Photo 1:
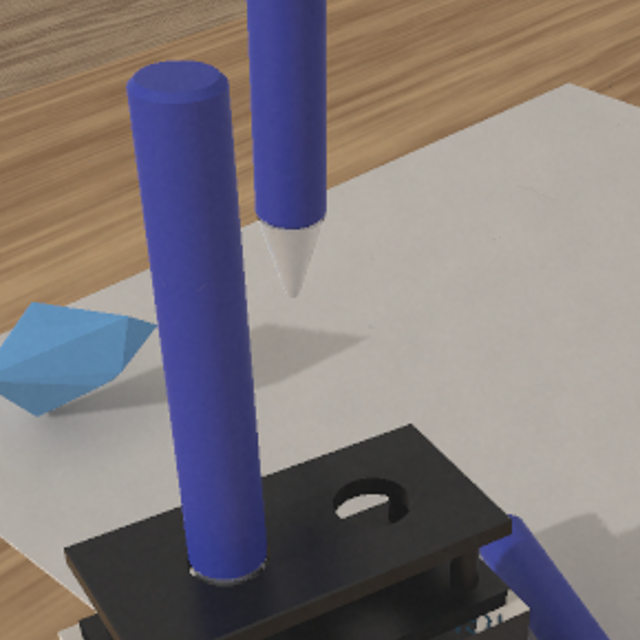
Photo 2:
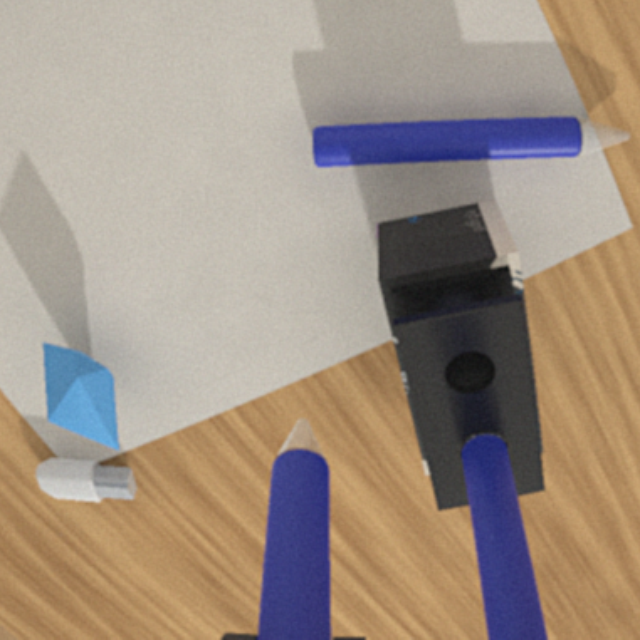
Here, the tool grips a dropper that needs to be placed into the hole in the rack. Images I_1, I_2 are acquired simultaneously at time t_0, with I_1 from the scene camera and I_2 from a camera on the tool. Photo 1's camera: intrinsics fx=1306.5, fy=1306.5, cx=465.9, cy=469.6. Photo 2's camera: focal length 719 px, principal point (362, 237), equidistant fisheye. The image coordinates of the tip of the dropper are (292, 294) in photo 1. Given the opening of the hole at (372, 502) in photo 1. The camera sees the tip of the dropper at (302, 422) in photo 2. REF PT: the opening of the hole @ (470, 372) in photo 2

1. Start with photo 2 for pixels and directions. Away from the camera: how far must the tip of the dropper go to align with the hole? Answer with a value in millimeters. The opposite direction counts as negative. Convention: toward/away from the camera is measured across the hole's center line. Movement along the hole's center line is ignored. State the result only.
0
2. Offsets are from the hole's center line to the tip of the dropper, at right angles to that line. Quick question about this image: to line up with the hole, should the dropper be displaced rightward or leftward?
It should be displaced rightward.
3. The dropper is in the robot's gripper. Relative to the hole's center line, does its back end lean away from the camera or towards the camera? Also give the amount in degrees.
towards, 0.9 degrees
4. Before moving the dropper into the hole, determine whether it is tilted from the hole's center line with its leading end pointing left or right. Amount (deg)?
left, 3.2 degrees
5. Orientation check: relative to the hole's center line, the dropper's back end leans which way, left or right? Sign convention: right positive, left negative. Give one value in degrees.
3.2
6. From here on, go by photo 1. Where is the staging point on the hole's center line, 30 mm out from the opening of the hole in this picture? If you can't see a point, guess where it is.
(370, 353)
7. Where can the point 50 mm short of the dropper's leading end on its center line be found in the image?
(287, 28)
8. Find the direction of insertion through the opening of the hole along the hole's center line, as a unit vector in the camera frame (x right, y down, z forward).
[-0.03, 0.79, 0.62]
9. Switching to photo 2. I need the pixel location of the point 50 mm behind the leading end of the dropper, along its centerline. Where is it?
(296, 585)
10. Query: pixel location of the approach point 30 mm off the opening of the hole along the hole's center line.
(485, 448)
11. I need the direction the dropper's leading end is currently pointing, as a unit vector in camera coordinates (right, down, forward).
[-0.04, -0.39, 0.92]
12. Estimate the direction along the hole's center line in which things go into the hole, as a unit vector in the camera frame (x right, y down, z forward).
[0.01, -0.40, 0.92]
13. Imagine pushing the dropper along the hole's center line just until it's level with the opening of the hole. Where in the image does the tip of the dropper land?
(308, 378)
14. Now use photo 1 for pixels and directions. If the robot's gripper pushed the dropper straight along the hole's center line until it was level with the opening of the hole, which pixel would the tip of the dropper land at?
(297, 375)
